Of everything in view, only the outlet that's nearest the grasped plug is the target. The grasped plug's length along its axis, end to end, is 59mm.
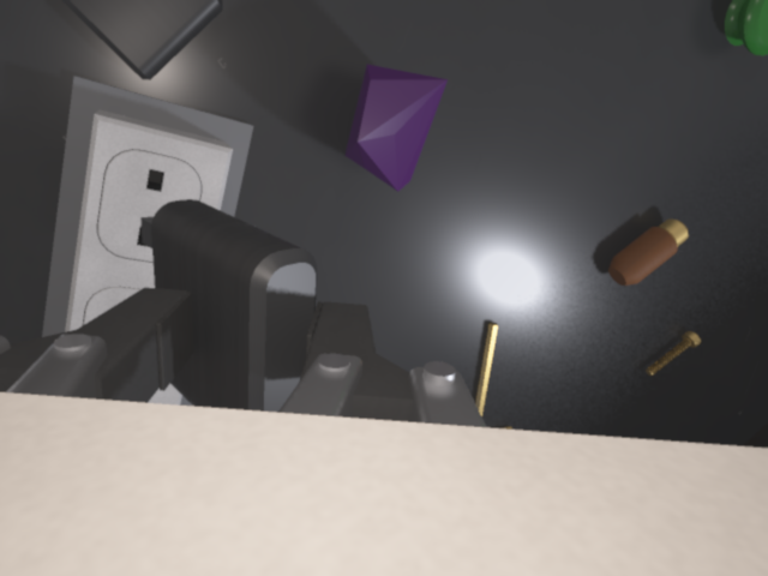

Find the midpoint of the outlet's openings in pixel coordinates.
(150, 209)
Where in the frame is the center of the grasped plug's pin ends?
(151, 270)
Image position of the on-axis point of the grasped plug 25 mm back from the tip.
(199, 304)
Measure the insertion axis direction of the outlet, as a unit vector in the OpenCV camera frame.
[-0.37, -0.36, 0.86]
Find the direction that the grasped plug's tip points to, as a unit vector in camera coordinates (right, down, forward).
[-0.71, -0.33, 0.62]
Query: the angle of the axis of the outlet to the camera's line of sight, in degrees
13
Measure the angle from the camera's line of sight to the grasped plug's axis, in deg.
30
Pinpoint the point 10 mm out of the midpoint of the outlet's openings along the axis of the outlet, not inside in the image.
(150, 215)
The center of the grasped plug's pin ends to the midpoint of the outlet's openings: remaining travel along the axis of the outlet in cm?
Unclear when looking along the axis: about 5.50 to 7.80 cm. A side view would settle it.
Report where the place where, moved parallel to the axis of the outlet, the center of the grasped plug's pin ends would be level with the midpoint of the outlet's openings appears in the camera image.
(151, 204)
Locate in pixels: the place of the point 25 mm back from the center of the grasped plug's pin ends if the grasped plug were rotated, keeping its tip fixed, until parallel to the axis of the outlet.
(151, 309)
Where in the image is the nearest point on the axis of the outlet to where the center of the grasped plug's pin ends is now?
(150, 276)
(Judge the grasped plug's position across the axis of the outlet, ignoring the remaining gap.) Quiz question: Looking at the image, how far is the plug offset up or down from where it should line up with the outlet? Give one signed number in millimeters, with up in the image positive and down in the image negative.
+1.7 mm
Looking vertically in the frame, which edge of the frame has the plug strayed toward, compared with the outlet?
The top edge
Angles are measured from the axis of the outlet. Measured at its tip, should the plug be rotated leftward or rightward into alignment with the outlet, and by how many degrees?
Rightward, 23°
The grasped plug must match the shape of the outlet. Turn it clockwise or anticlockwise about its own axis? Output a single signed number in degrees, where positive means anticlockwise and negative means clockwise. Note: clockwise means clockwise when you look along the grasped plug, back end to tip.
-12
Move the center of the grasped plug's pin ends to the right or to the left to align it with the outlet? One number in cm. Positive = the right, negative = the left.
-0.06
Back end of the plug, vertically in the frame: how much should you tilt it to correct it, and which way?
4°, up
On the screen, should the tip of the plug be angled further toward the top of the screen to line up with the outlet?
No
